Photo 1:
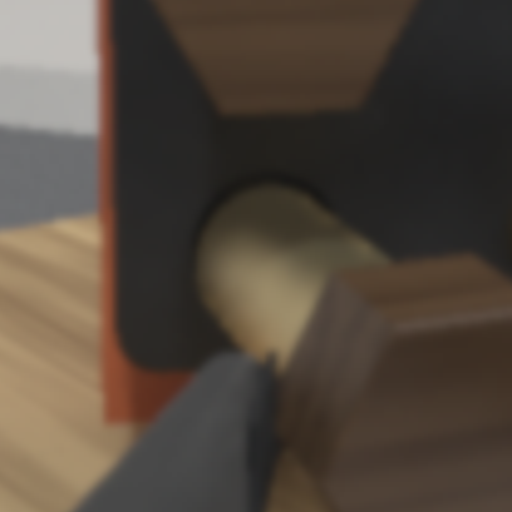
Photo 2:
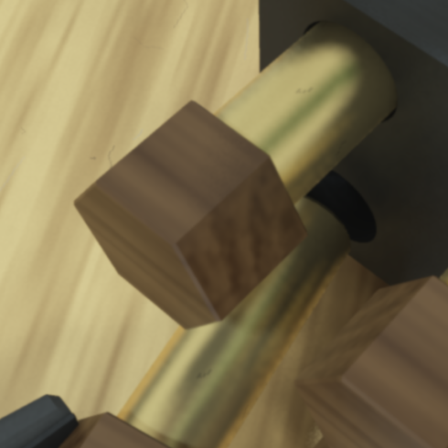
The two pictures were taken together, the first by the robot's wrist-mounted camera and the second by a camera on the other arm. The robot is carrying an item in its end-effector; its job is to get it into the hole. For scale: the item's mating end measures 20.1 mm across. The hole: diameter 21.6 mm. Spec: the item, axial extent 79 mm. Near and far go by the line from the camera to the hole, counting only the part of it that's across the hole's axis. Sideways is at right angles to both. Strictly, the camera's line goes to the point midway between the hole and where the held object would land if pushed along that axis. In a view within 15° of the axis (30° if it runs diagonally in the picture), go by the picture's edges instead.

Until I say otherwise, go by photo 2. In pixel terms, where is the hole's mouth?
(336, 203)

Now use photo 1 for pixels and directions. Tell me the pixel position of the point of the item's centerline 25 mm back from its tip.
(315, 307)

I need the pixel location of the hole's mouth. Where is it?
(267, 247)

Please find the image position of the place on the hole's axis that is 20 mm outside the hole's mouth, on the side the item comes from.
(277, 286)

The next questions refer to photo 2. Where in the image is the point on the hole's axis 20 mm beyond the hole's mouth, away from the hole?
(272, 266)

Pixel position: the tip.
(310, 221)

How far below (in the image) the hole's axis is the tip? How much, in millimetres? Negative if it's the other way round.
-1.0

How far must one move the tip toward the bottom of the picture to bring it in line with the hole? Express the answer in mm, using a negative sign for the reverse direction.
1.0

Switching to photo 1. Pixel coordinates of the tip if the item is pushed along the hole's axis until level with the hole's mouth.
(260, 244)

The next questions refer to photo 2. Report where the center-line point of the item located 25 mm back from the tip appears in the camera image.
(248, 316)

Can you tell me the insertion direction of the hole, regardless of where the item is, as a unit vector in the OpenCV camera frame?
[0.65, -0.63, 0.43]

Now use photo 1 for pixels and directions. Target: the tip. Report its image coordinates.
(263, 257)

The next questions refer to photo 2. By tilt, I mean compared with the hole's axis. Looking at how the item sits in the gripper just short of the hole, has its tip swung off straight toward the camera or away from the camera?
Its tip has swung 4° away from the camera.

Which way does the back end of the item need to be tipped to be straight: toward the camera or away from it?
The back end needs to be tipped away from the camera.

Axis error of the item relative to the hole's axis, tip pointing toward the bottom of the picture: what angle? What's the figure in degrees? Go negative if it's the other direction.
-11

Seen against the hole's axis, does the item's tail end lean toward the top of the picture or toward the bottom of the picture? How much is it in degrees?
11° down

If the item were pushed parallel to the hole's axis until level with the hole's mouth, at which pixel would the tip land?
(332, 199)

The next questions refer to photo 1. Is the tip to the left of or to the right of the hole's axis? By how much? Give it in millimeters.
0.9 mm left

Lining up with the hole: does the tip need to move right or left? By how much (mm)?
0.9 mm right
